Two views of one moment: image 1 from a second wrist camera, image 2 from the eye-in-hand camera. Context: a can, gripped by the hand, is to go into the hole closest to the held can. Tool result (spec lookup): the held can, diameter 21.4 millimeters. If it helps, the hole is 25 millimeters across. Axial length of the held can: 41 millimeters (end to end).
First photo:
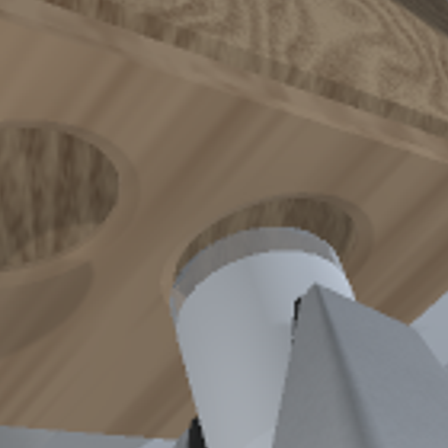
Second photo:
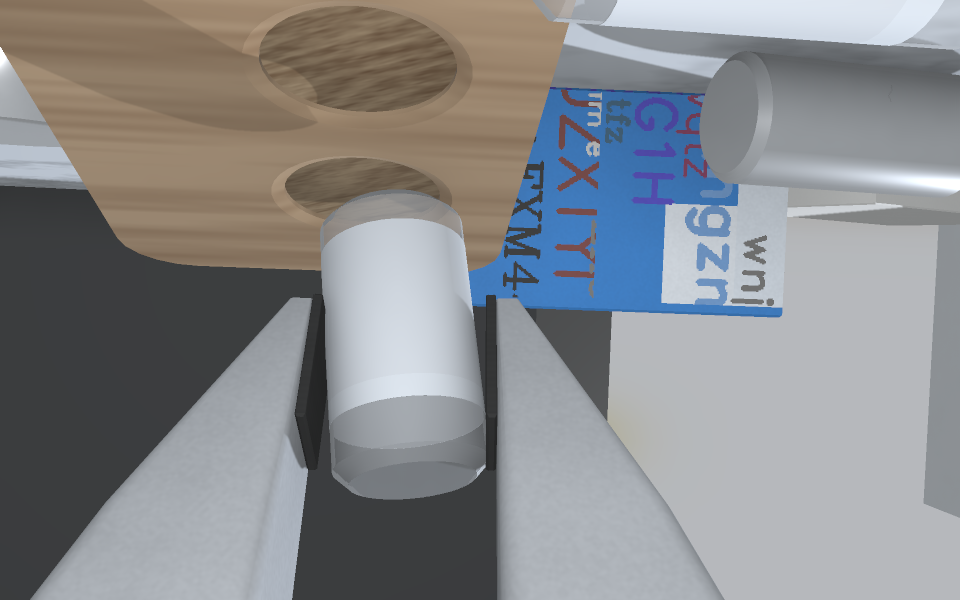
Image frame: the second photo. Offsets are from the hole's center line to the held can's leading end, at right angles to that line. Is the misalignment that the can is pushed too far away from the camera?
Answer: No
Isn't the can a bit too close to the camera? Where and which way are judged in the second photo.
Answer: Yes
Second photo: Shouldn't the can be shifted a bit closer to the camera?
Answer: No
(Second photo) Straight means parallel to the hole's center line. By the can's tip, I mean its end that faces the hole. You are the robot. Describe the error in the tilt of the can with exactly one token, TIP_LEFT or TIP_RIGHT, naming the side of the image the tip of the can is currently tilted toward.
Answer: TIP_LEFT
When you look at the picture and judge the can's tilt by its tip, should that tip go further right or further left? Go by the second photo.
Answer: The tip should go further right.
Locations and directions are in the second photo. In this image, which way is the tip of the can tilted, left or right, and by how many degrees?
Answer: Left, 6 degrees
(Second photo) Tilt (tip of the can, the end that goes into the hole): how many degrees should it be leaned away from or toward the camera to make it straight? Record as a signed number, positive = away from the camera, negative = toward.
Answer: -7°
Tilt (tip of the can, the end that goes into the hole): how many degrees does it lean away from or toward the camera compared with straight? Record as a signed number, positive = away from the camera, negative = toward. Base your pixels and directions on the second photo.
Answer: 7°
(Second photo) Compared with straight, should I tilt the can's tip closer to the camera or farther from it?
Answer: Closer to the camera.
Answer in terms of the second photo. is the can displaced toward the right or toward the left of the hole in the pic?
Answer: toward the right
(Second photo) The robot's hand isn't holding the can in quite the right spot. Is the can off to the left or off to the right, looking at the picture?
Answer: It's off to the right.
